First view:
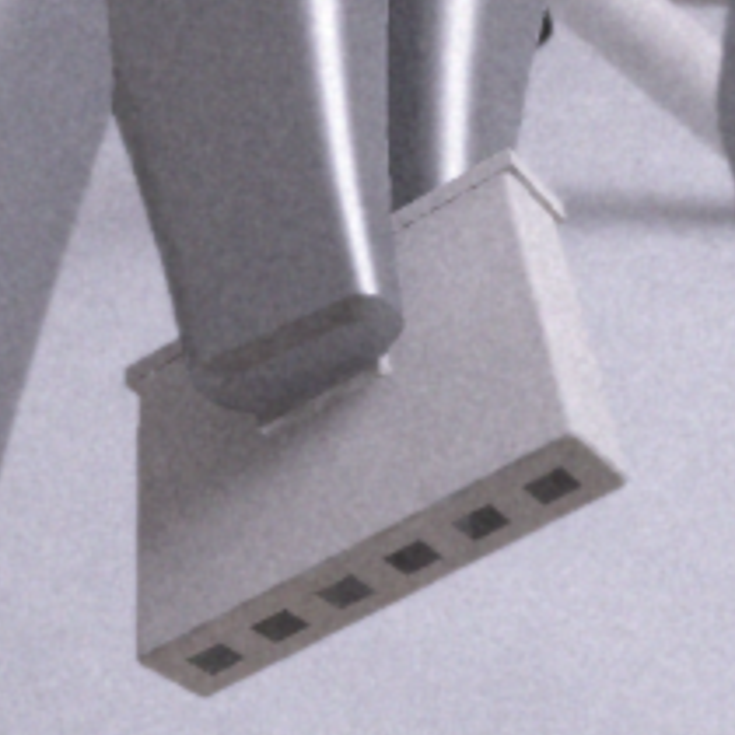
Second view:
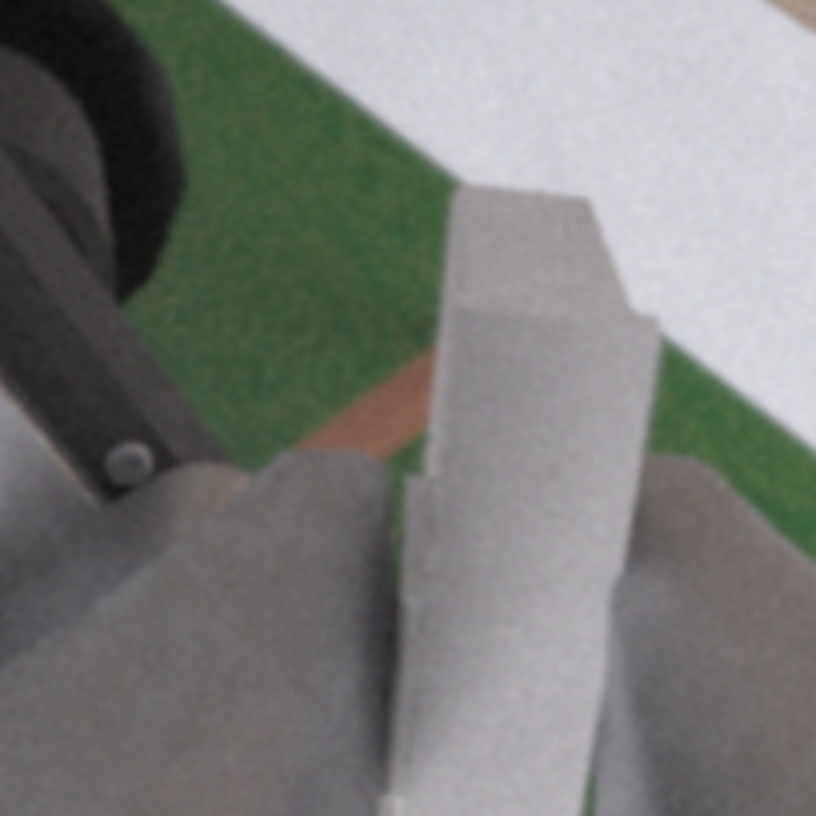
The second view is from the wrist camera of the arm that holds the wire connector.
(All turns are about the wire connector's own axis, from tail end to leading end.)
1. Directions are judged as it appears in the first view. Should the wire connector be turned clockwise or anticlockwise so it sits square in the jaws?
Clockwise
